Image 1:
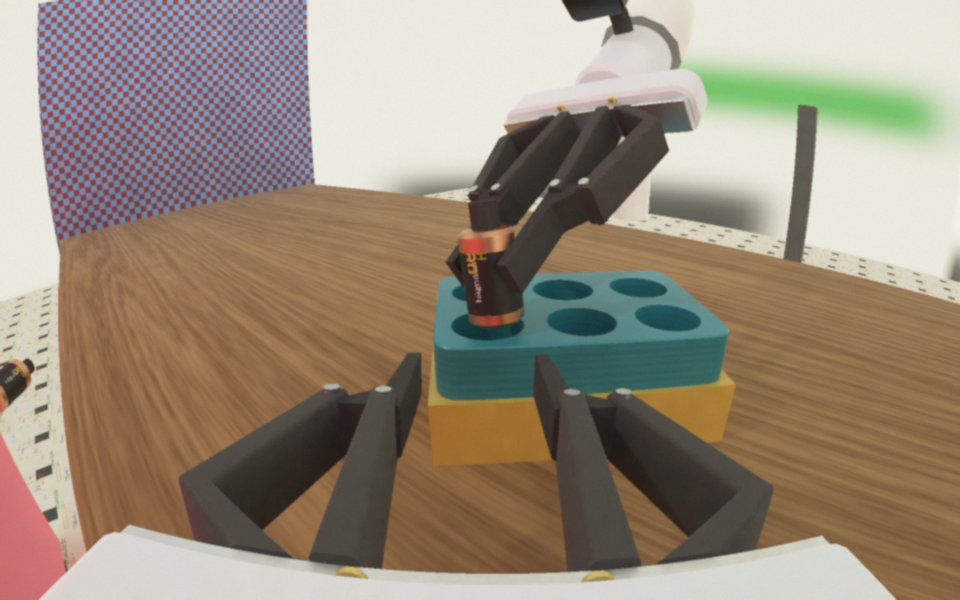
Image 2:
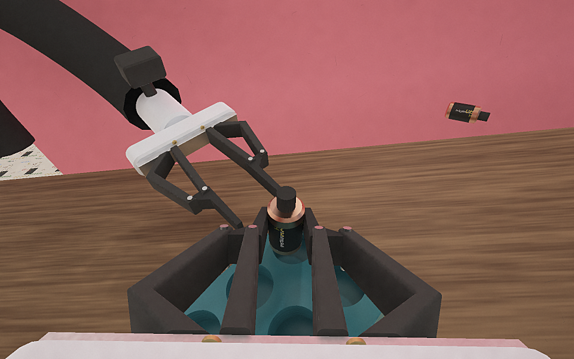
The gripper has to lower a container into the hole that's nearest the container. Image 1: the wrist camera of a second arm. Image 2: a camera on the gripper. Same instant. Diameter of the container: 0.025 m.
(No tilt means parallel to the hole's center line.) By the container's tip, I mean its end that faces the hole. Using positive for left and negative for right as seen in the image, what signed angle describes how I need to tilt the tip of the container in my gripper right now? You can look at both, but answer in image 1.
6.3°
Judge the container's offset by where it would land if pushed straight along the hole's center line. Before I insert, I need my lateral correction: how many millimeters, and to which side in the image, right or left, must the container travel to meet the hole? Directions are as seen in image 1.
4.3 mm, left
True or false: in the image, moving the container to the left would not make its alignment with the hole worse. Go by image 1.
True
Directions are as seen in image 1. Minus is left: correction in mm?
-4.3 mm
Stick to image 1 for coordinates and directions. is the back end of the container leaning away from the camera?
yes
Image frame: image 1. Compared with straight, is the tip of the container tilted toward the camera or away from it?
The tip is tilted 5.2° toward the camera.
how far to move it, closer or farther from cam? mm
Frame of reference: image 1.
farther, 3.8 mm
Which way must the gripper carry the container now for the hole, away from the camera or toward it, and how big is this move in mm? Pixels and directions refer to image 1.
Away from the camera, 3.8 mm.
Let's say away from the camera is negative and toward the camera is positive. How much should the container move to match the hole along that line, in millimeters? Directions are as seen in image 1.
-3.8 mm
